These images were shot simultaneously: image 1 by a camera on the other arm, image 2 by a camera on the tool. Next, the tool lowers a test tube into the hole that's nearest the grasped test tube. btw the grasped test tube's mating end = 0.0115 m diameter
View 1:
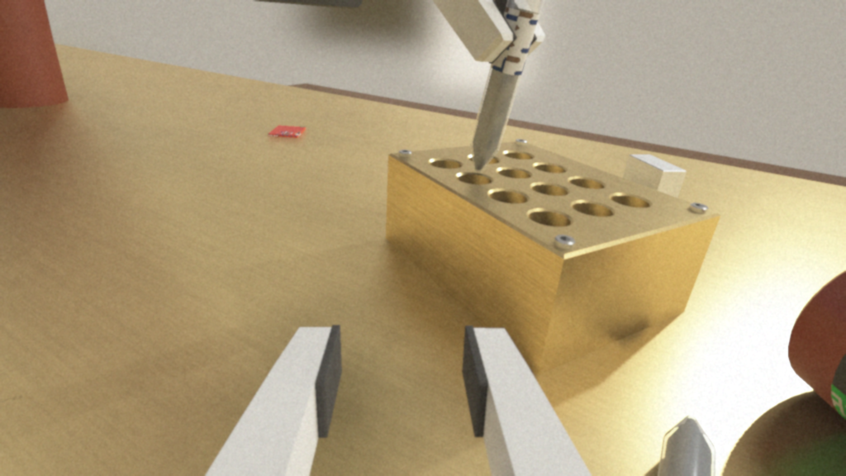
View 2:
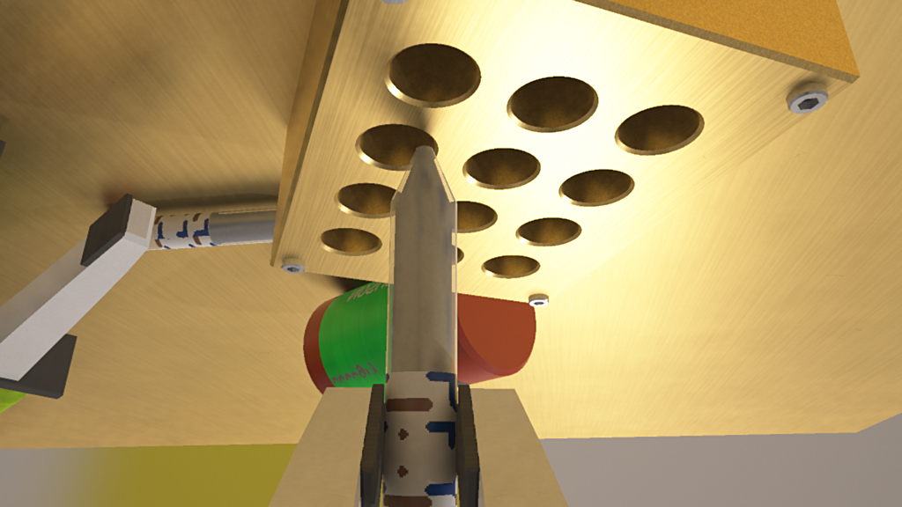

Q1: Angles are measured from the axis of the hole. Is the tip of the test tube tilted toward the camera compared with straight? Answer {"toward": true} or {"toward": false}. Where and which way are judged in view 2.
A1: {"toward": true}
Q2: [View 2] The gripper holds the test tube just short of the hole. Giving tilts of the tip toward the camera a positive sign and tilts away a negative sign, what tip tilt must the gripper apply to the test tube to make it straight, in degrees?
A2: -10°
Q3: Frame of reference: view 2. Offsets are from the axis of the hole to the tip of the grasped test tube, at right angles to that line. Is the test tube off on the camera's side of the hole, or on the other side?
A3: the camera's side
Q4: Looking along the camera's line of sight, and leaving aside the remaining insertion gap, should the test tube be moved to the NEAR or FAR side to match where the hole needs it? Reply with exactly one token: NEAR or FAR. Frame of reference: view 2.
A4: FAR
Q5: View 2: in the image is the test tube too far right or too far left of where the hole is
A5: too far right
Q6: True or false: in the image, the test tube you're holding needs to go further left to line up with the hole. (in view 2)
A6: True
